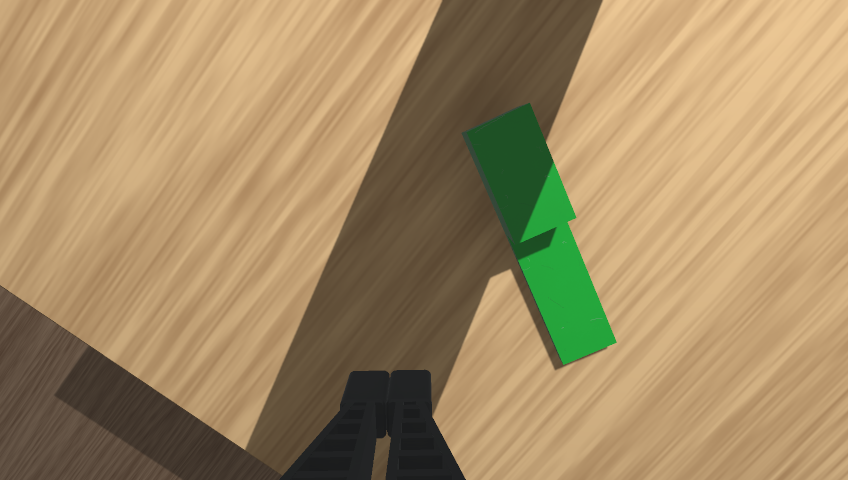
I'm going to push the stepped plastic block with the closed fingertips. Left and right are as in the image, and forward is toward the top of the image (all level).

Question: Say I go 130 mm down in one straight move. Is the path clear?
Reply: Yes
